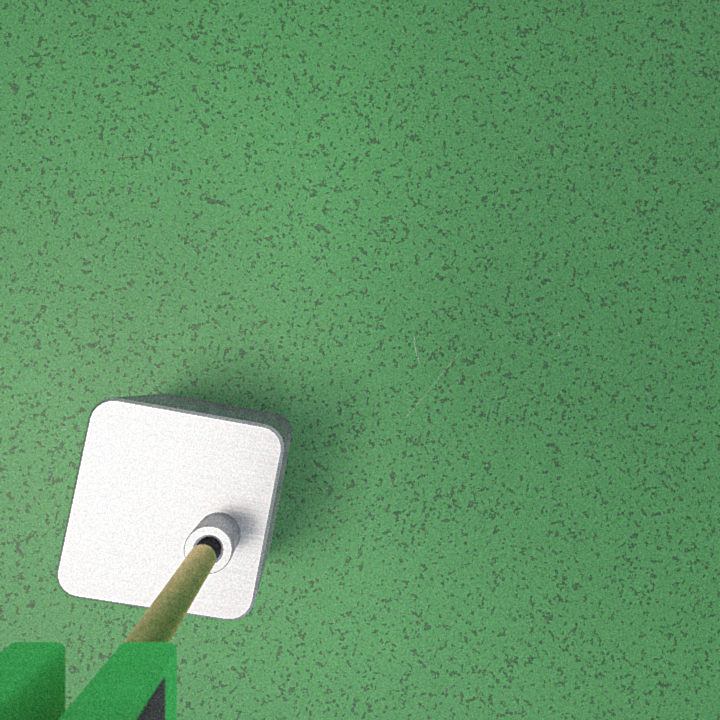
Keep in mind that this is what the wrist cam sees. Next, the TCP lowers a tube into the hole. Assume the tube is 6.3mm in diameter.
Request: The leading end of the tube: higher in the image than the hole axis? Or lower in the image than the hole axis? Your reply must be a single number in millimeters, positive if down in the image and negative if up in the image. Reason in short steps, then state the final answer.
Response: Tip at (202, 558), hole at (208, 550)
Gap along the axis ≈ 19.6 mm
Pushed straight in, it lands at (218, 533)
Its miss has a component of 16.1 px up in the image
Scale that way ≈ 3.87 px/mm
Offset = 16.1 / 3.87 = 4.2 mm
Final answer: -4.2
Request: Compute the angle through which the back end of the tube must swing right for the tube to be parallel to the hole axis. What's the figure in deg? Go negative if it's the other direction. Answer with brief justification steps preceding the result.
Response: Tip at (202, 558)
30 mm back along its center line: (157, 626)
If it were straight, that would be at (165, 615)
The difference has a component of 7.6 px left
At about 6.0 px/mm, that's 7.6 / 6.0 = 1.3 mm
Its back end leans asin(1.3 / 30) = 2° that way, so its tip points right
Final answer: 2
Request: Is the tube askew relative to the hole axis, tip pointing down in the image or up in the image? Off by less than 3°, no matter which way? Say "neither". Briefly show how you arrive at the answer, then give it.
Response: Tip at (202, 558)
30 mm back along its center line: (157, 626)
If it were straight, that would be at (165, 615)
The difference has a component of 11.3 px down in the image
At about 5.95 px/mm, that's 11.3 / 5.95 = 1.9 mm
Its back end leans asin(1.9 / 30) = 4° that way, so its tip points up in the image
Final answer: Up
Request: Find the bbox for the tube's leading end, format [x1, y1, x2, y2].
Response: [188, 544, 216, 571]
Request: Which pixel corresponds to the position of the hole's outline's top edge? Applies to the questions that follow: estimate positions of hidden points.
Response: (208, 537)
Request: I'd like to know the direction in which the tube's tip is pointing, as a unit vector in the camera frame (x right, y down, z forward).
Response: [-0.04, -0.03, 1.00]
